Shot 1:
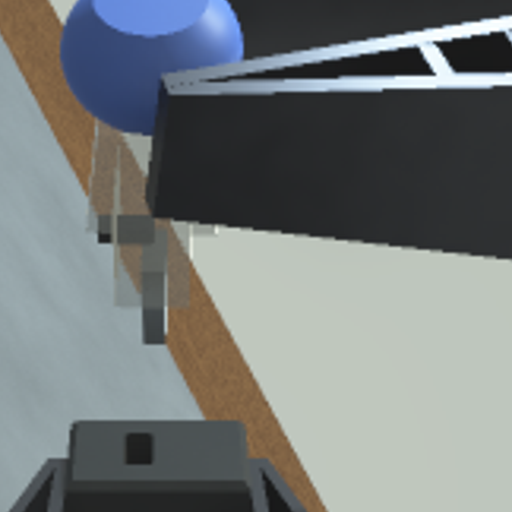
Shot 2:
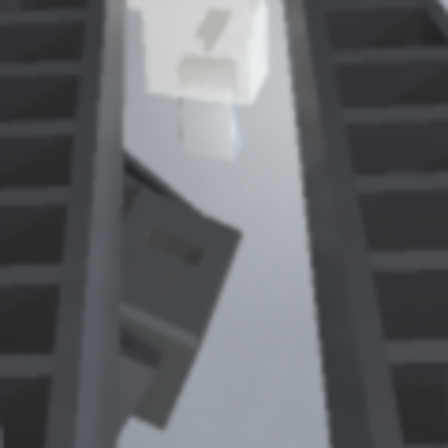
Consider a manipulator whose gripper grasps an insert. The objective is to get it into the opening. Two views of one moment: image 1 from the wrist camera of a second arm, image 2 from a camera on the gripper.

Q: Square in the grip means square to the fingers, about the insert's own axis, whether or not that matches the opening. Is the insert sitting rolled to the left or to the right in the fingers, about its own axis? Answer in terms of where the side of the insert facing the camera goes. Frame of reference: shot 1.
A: left
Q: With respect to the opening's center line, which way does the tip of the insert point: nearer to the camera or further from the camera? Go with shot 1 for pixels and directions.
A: further
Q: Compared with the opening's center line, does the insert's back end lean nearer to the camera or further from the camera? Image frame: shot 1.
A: nearer
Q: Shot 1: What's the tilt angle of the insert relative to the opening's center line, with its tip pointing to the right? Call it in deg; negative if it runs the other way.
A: 1
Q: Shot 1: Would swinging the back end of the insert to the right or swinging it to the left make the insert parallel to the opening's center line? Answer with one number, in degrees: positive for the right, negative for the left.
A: 1
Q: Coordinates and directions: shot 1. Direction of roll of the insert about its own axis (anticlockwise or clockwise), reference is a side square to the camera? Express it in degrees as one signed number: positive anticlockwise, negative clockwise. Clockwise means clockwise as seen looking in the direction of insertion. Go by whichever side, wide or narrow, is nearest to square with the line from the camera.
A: -3
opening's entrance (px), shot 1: [138, 449]
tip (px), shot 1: [155, 324]
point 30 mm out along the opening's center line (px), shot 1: [136, 261]
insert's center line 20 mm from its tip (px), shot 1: [153, 218]
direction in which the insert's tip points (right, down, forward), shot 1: [0.01, 0.56, 0.83]
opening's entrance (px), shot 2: [174, 245]
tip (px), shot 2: [211, 151]
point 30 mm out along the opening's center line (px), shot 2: [237, 90]
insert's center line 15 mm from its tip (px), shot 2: [207, 58]
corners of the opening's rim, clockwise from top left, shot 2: [151, 224], [204, 248], [197, 266], [143, 242]
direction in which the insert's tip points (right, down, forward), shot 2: [0.05, 0.92, 0.39]
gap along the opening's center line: 20.5 mm
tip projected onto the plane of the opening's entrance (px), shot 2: [169, 255]
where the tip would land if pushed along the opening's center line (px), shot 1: [155, 449]
